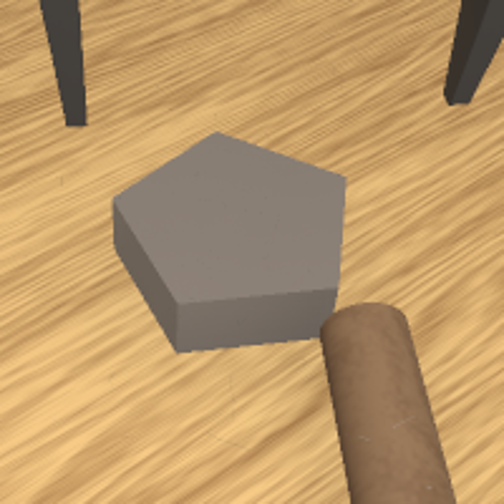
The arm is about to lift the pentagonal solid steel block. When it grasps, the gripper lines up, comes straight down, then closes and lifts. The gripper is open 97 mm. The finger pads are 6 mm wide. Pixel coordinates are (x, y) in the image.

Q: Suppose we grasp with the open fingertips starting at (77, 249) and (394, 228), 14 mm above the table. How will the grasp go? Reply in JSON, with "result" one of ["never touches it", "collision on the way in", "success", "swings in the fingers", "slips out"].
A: {"result": "success"}
